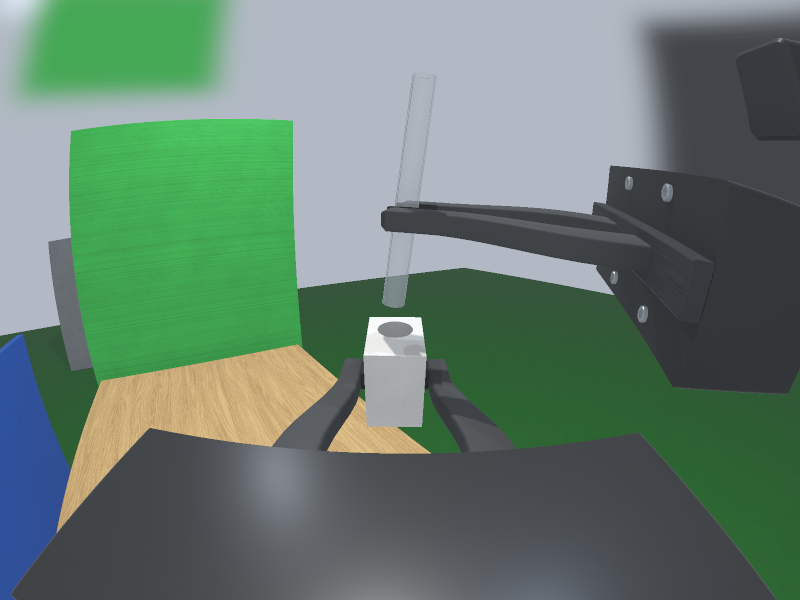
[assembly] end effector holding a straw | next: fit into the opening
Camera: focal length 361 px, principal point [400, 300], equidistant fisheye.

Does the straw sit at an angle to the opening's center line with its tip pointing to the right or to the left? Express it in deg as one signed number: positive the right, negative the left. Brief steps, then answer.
Tip at [393, 303]
50 mm back along its center line: [412, 159]
If it were straight, that would be at [394, 158]
The difference has a component of 18.1 px to the right
At about 3.14 px/mm, that's 18.1 / 3.14 = 5.8 mm
Its back end leans asin(5.8 / 50) = 7° that way, so its tip points to the left
So: -7
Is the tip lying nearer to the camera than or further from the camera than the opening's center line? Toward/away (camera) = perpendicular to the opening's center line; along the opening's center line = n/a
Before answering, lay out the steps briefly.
Tip at [393, 303], opening at [395, 329]
Gap along the axis ≈ 11.5 mm
Pushed straight in, it lands at [393, 332]
Its miss has a component of 2.8 px nearer to the camera
Scale that way ≈ 1.26 px/mm
Offset = 2.8 / 1.26 = 2.2 mm
So: nearer
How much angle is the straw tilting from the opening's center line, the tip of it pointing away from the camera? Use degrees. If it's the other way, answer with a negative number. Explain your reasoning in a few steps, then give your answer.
If it were straight, the straw would be seen about 67° from end-on
It's seen about 68° from end-on
Its back end leans 68 - 67 = 1° further from the camera, so its tip points nearer to the camera
So: -1
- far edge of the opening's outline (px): [395, 321]
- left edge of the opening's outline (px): [377, 329]
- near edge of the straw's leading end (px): [393, 307]
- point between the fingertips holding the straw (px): [391, 214]
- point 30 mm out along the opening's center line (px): [396, 251]
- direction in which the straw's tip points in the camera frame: [-0.13, 0.92, 0.36]
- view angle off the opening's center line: 63°
